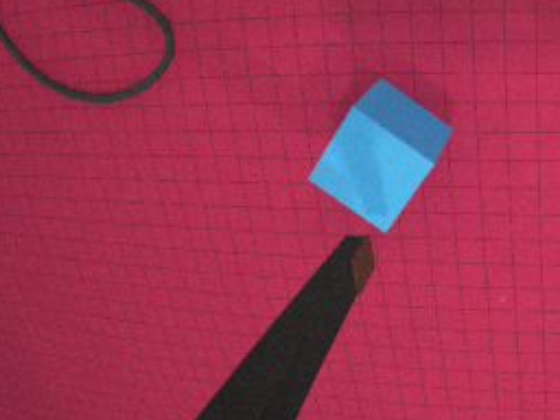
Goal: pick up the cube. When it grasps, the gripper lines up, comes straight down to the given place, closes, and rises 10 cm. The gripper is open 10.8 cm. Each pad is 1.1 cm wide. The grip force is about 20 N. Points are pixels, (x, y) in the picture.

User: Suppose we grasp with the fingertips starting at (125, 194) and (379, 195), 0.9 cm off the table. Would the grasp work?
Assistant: No
